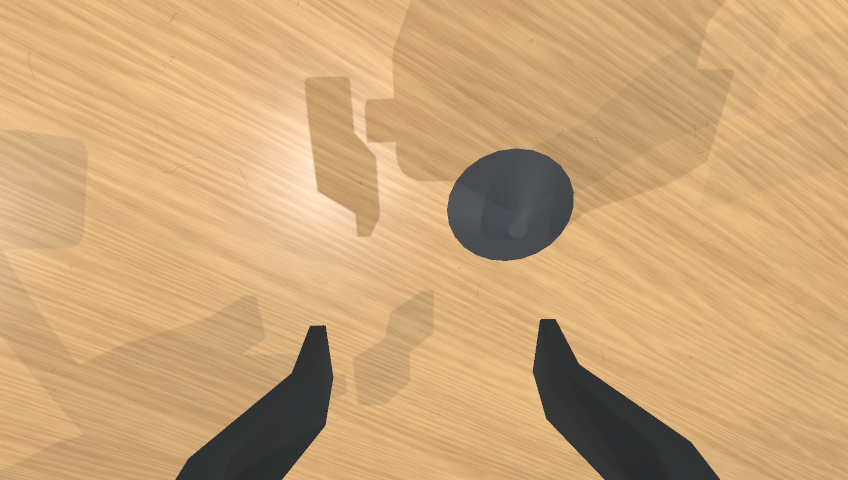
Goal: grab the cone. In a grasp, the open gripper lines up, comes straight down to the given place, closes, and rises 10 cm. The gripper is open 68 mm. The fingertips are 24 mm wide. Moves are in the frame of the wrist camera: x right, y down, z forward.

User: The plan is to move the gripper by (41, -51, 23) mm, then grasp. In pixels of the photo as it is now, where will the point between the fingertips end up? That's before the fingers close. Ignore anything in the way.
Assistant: (542, 201)

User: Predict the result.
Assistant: It slips out of the fingers as they lift.

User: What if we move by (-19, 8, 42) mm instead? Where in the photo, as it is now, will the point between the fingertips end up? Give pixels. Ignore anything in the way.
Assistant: (385, 346)

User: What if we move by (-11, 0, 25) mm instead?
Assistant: (403, 335)

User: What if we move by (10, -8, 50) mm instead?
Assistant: (455, 306)
